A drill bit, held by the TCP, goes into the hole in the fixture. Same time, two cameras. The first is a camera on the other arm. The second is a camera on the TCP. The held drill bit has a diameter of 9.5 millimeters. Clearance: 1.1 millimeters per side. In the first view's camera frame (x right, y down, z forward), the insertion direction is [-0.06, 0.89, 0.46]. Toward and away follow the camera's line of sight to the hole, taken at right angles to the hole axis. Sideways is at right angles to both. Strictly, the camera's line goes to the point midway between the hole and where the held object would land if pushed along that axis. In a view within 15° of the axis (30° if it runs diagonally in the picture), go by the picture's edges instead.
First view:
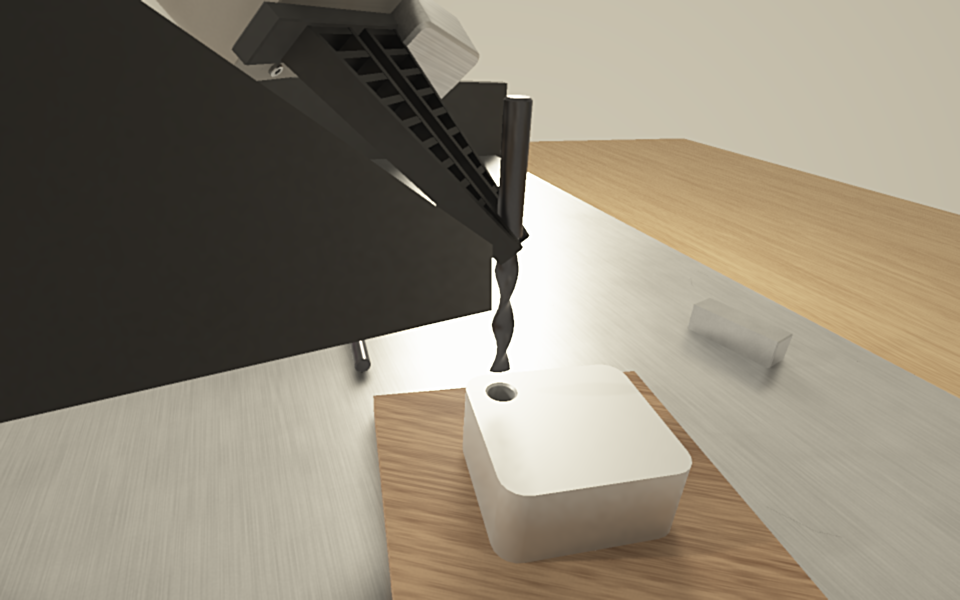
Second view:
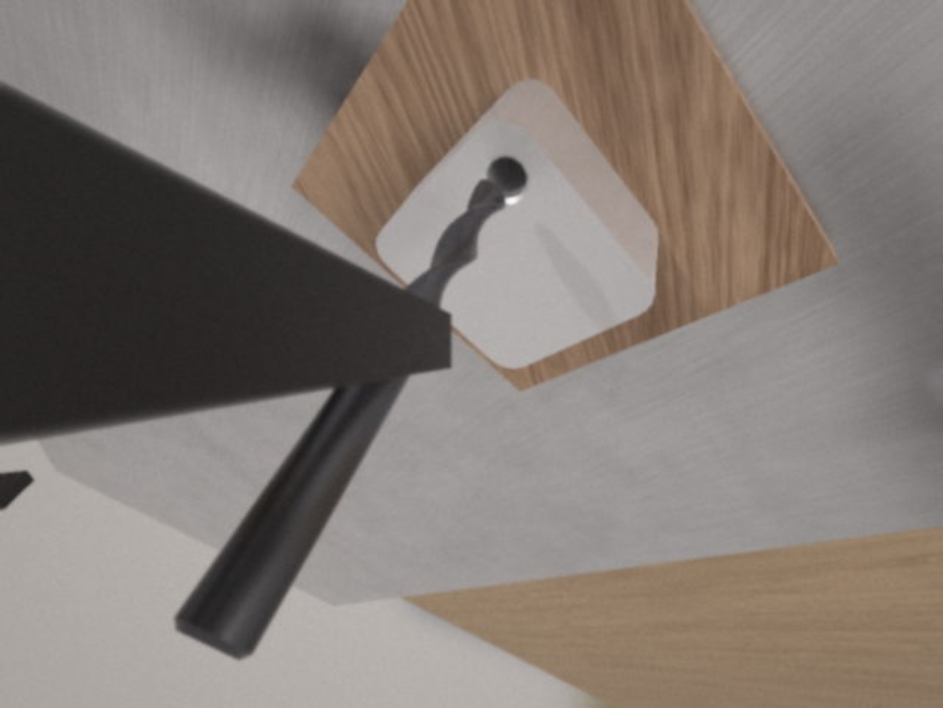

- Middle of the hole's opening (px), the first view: (501, 391)
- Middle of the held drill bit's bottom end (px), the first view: (499, 369)
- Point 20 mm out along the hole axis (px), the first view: (505, 352)
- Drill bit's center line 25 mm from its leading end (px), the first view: (503, 317)
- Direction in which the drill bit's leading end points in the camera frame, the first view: [-0.04, 0.88, 0.47]
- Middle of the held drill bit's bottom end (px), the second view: (493, 193)
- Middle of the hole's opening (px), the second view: (505, 180)
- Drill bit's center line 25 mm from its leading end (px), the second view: (460, 244)
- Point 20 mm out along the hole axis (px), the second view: (485, 216)
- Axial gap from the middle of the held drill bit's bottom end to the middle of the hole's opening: 10.9 mm
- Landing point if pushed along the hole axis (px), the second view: (503, 174)
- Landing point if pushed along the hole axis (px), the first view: (497, 391)
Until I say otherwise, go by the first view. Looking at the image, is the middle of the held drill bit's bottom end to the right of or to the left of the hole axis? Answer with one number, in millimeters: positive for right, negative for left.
-1.6
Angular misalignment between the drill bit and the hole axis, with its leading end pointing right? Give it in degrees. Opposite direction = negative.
1
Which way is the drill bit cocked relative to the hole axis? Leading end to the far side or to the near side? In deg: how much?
Far side, 1°
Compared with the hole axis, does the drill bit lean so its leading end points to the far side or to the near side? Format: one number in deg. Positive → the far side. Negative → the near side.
1
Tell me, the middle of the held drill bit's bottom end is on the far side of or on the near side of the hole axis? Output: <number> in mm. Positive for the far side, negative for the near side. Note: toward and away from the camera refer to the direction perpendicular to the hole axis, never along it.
0.2
